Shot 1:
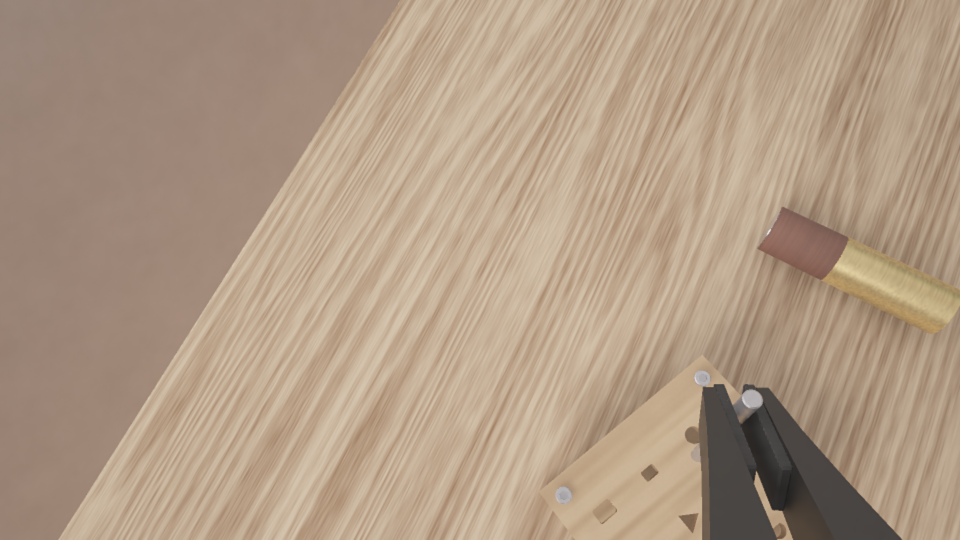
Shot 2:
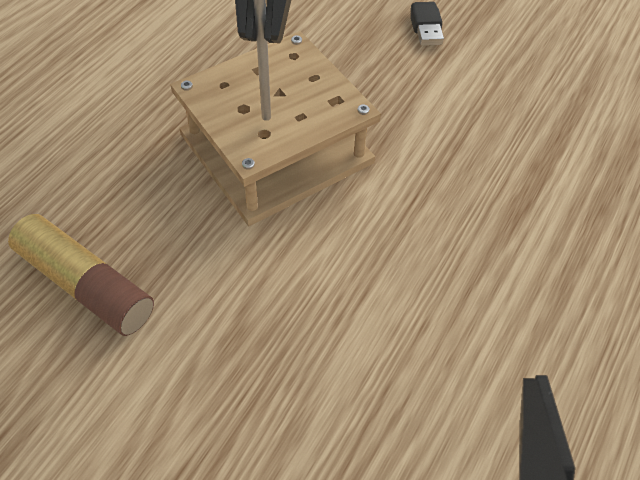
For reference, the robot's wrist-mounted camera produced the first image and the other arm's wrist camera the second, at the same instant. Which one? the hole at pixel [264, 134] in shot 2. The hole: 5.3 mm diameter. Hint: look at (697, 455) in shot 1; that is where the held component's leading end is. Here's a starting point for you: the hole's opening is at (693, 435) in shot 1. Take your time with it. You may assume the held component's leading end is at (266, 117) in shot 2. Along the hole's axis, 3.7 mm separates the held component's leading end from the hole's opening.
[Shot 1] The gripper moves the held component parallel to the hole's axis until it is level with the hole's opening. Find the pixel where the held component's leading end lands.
(694, 455)

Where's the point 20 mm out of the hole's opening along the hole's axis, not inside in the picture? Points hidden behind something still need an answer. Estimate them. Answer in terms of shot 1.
(707, 430)

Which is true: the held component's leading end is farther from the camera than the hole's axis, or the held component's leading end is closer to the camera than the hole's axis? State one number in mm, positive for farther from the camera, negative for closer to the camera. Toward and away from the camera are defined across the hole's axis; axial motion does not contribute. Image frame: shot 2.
+6.1

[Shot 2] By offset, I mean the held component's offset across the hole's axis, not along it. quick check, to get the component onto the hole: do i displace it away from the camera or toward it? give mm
toward the camera, 6.1 mm

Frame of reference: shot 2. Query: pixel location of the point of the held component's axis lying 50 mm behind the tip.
(261, 32)

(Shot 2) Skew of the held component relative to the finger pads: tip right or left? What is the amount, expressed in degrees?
left, 1 deg

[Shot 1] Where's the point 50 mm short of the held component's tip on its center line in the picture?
(733, 418)

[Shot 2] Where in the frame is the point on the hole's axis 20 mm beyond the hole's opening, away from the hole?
(262, 99)

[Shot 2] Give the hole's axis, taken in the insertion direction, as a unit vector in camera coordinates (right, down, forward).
[-0.02, 0.57, 0.82]

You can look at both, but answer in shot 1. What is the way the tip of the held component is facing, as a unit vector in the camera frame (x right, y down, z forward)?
[0.14, 0.45, 0.88]

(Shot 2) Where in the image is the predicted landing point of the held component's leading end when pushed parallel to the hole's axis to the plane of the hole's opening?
(266, 123)

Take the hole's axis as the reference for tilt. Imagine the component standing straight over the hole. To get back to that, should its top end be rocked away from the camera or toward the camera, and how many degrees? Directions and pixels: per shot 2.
Away from the camera, 8 degrees.

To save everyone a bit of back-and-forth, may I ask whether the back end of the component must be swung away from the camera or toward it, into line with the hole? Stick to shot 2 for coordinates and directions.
Away

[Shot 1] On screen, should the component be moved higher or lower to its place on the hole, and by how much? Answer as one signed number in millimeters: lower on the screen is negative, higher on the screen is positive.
+6.2 mm

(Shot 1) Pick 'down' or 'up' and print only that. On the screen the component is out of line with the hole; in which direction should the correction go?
up
